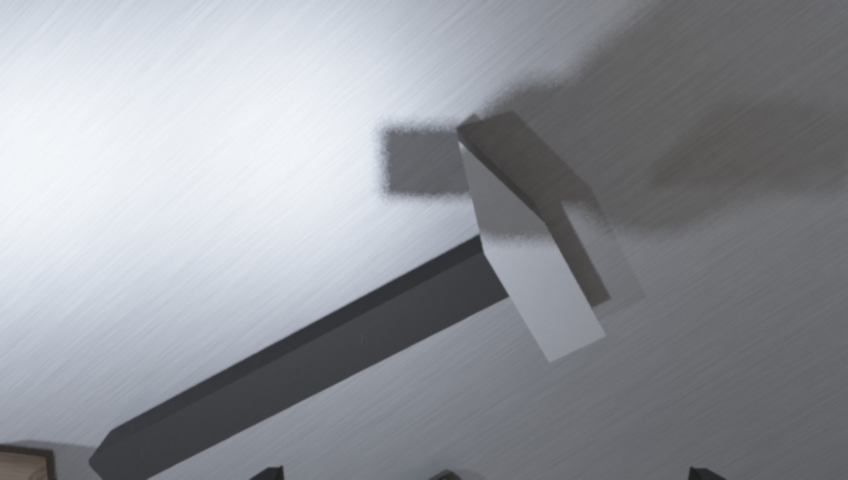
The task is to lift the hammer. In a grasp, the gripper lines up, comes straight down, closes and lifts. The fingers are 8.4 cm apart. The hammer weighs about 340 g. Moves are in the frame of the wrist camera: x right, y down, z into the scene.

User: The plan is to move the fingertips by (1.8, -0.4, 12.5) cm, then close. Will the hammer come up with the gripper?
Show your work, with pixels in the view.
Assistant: Open fingertips: (397, 351) and (604, 351)
Their height above the table: 0.6 cm
Way in: a finger hits the hammer at (382, 360).
Answer: No.
